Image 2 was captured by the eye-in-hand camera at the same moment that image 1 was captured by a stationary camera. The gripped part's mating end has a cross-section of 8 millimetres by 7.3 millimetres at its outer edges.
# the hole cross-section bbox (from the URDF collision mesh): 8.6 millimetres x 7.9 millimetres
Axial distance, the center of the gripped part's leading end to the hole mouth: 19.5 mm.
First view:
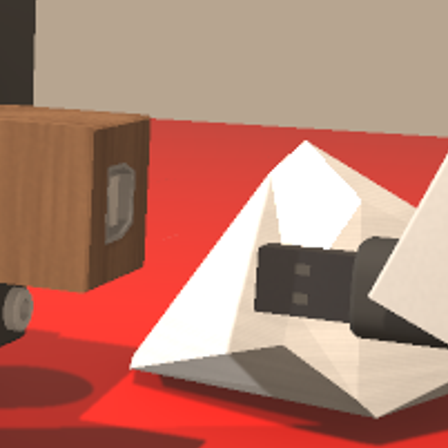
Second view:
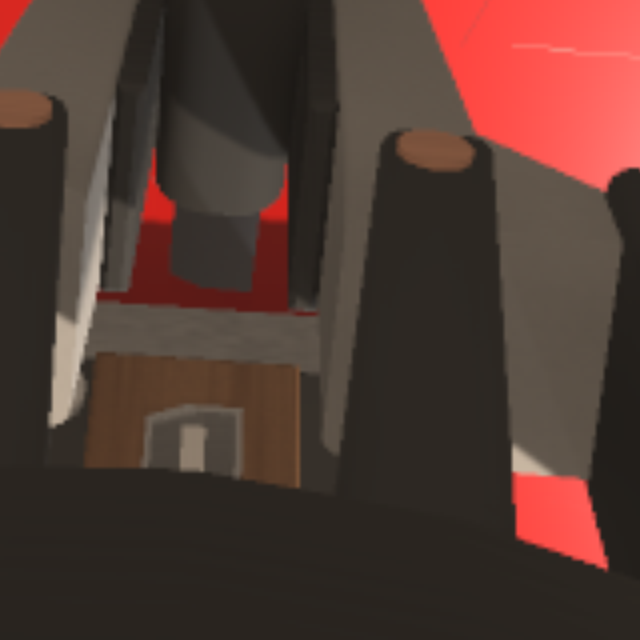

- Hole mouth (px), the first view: [120, 201]
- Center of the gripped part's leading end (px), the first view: [264, 274]
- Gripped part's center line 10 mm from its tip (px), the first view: [344, 284]
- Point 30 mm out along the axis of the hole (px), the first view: [353, 224]
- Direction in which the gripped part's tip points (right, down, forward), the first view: [-0.90, -0.11, 0.43]
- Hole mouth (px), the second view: [192, 452]
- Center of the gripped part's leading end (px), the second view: [212, 252]
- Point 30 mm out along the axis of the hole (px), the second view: [212, 243]
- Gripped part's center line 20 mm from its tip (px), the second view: [227, 97]
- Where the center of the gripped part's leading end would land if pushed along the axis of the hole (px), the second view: [199, 383]
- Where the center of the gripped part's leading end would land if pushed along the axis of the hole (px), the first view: [117, 257]
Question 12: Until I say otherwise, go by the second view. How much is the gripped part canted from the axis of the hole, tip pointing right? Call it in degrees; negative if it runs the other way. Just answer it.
0.0
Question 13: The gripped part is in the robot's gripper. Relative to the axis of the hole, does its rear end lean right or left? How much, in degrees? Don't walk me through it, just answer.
0.0°
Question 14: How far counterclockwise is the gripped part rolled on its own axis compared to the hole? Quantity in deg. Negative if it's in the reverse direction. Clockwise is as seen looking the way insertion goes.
-2.1
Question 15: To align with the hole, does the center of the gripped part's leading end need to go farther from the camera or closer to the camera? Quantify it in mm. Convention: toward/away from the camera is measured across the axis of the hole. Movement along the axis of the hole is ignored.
7 mm closer
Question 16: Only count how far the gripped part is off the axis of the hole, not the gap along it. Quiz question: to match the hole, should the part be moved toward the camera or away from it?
Toward it
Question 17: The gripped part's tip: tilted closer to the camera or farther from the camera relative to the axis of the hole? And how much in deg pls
0.0°
